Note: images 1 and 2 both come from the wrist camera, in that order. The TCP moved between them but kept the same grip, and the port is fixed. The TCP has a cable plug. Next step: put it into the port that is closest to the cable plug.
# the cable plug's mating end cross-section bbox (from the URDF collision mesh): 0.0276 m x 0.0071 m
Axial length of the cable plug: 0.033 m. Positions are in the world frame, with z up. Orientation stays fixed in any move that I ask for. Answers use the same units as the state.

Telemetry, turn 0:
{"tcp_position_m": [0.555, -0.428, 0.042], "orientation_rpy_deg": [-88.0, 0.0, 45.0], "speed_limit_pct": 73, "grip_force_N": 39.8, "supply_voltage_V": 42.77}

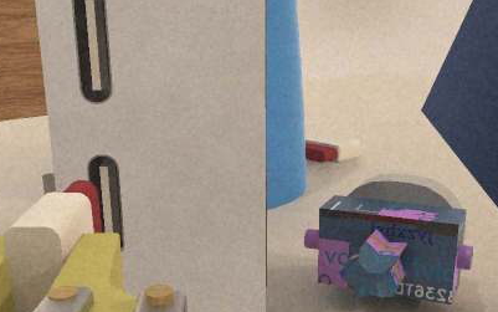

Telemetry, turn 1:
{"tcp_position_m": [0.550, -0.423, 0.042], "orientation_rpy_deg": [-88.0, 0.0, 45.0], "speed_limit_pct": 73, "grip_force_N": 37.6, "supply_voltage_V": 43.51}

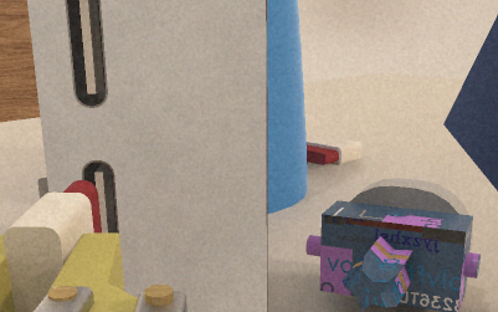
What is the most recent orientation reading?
[-88.0, 0.0, 45.0]
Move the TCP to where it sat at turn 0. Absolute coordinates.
[0.555, -0.428, 0.042]
